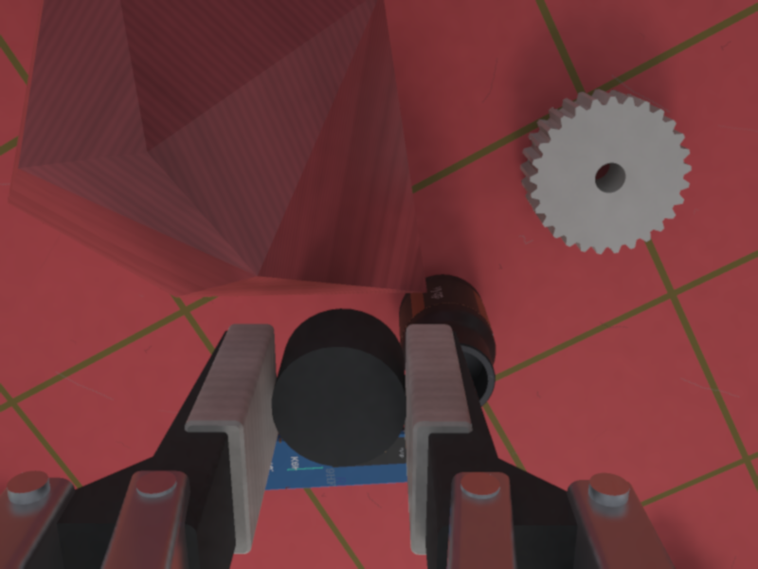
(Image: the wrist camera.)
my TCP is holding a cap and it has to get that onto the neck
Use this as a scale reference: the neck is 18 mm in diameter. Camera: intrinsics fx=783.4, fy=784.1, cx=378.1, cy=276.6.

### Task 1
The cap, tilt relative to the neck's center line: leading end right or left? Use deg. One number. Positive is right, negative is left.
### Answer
+0.2

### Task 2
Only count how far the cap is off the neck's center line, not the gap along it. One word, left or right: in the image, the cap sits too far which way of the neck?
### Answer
left

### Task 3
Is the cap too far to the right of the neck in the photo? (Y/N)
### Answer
N

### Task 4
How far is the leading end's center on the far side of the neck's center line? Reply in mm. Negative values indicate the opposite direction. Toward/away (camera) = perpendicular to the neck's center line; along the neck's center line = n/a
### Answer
-12

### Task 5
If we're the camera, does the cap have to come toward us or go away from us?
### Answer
away from us
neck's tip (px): (453, 381)
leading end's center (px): (343, 363)
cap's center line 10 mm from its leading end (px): (341, 388)
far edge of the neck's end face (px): (454, 418)
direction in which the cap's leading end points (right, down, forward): [0.01, -0.34, 0.94]
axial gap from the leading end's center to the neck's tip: 13 mm
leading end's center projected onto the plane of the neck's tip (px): (346, 336)
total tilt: 0.2 degrees
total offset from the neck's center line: 25 mm
